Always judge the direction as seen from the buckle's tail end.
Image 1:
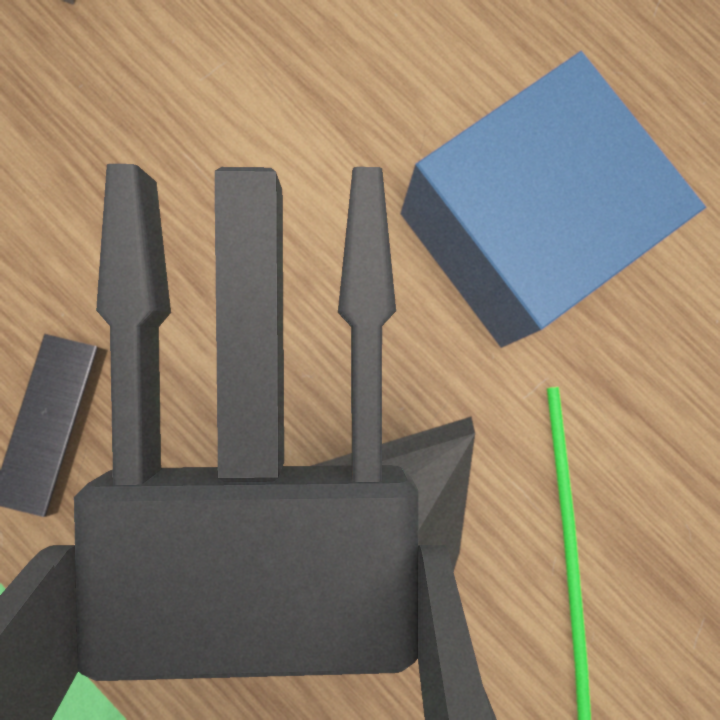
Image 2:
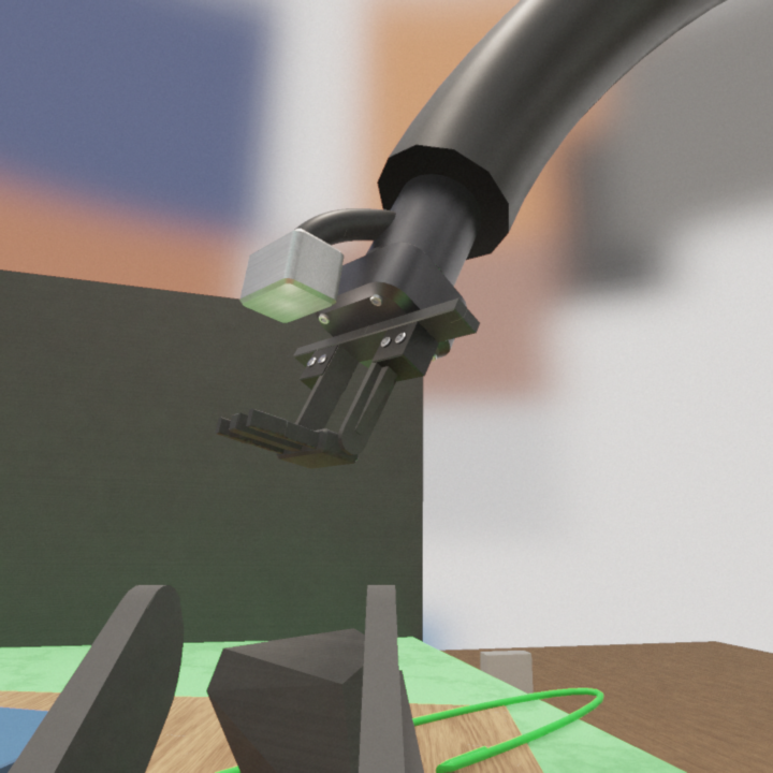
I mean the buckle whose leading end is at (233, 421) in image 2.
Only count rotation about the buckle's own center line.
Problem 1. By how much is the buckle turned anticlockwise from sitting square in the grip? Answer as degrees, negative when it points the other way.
-2
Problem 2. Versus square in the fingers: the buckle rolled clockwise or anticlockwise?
clockwise
